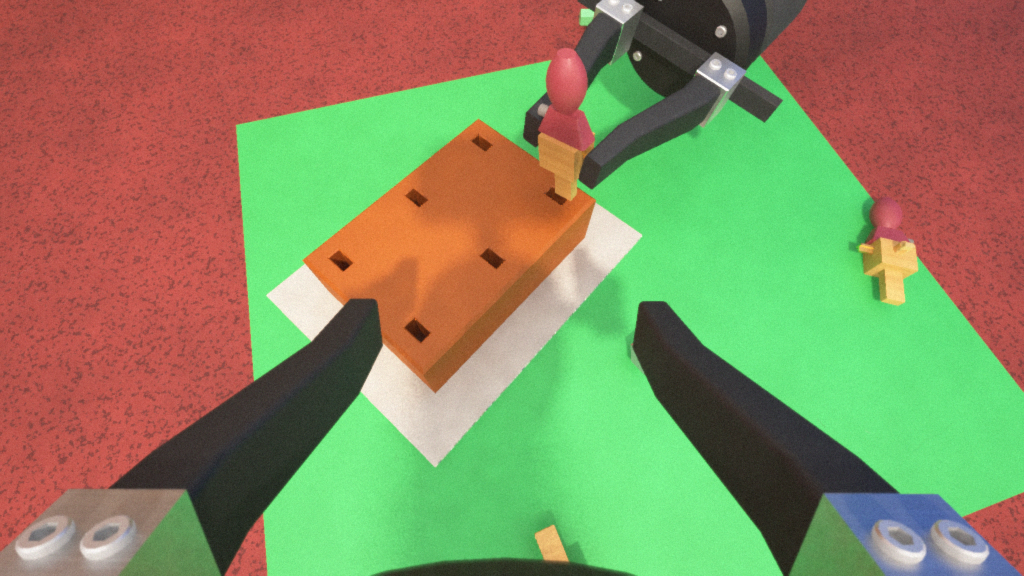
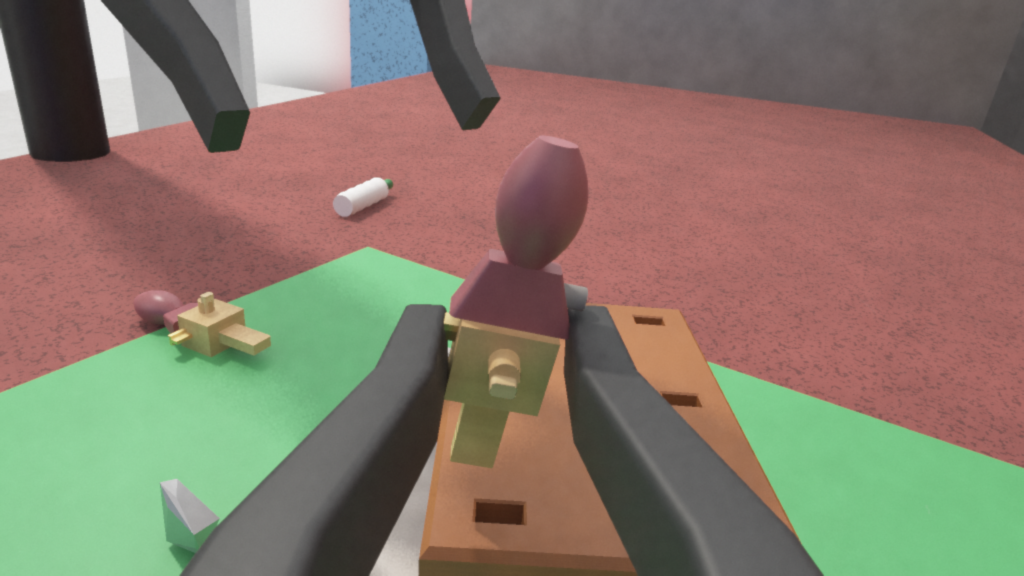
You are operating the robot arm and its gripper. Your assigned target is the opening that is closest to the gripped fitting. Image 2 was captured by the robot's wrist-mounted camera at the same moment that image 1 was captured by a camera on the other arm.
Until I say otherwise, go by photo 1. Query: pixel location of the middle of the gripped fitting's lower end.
(565, 194)
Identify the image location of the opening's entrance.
(556, 195)
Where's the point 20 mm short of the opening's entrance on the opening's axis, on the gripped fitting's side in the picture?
(561, 170)
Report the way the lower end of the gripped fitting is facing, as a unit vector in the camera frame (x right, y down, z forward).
[0.10, 0.52, 0.85]
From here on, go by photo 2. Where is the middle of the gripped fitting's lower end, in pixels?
(471, 457)
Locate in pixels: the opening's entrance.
(500, 511)
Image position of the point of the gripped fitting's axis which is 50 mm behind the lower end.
(527, 255)
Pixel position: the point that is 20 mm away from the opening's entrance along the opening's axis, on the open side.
(507, 439)
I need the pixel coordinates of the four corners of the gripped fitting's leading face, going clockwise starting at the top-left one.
(451, 447), (491, 454), (491, 468), (450, 461)
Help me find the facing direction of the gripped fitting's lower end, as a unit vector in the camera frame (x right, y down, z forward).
[-0.24, 0.88, 0.42]
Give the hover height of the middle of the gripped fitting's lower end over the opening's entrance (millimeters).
11.4 mm
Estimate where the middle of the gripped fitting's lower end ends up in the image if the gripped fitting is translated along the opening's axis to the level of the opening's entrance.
(468, 497)
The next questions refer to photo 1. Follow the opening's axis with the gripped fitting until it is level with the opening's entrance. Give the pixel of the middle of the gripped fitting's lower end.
(563, 207)
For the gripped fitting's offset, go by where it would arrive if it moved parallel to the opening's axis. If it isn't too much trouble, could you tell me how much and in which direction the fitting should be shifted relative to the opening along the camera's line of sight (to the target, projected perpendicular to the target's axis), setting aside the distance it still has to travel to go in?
7.0 mm away from the camera
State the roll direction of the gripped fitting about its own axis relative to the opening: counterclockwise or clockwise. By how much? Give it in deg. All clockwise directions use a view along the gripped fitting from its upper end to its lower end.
Counterclockwise, 2°
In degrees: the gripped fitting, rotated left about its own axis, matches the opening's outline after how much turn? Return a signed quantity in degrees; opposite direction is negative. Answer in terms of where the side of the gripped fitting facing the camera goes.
2
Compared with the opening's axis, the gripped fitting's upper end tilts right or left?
Left
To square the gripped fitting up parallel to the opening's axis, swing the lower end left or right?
Left
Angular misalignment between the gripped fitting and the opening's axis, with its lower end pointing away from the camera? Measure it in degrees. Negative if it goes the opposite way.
-5
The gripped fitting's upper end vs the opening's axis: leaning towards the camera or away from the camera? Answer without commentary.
Away
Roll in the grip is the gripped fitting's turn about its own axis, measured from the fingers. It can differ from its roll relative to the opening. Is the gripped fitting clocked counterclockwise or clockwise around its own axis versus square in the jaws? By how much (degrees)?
Counterclockwise, 2°
